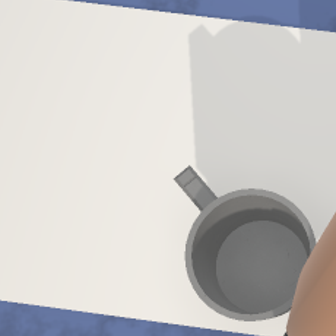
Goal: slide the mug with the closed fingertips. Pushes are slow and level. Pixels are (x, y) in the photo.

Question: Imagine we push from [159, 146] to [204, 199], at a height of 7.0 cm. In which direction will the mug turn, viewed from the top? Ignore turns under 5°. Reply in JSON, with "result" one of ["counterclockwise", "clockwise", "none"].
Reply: {"result": "none"}
